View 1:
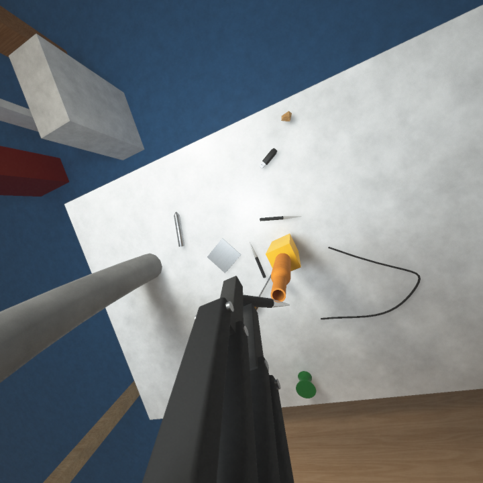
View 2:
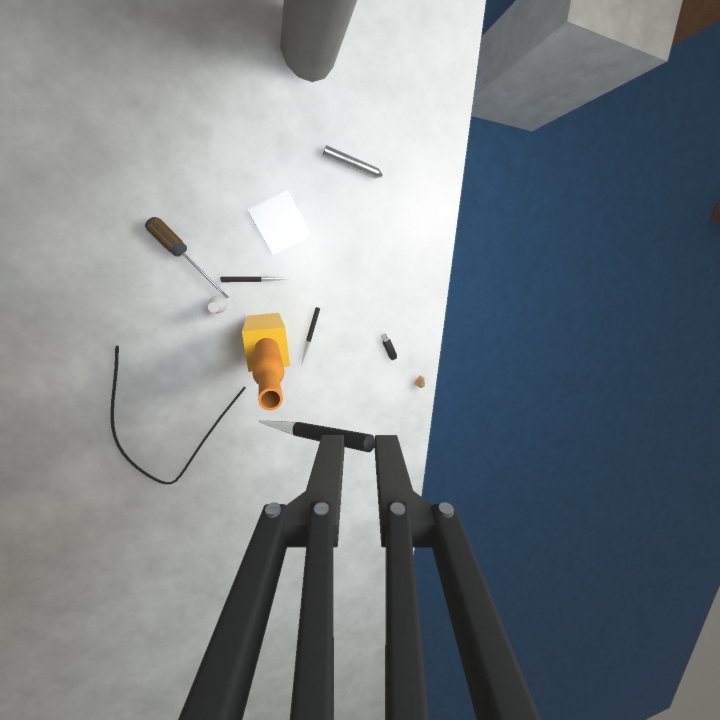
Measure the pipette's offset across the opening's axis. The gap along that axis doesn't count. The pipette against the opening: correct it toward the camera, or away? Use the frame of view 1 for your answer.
toward the camera
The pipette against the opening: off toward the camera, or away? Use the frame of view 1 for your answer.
away
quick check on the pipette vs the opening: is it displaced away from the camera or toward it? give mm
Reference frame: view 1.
away from the camera, 3 mm
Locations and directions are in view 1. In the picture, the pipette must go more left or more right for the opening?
More left
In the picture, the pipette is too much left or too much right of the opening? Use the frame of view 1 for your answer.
Too much right
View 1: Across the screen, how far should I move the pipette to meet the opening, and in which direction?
11 mm to the left
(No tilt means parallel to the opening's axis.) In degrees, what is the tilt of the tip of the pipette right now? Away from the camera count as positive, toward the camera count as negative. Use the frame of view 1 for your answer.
+24°
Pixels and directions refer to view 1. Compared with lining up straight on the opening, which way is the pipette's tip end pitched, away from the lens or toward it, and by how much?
Away from the lens, 24°
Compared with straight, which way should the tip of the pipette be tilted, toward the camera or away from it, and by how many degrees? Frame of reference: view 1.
Toward the camera, 24°
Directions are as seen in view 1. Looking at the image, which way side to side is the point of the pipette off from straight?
Right
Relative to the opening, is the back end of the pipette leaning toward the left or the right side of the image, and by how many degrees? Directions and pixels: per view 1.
Toward the left side, 24 degrees
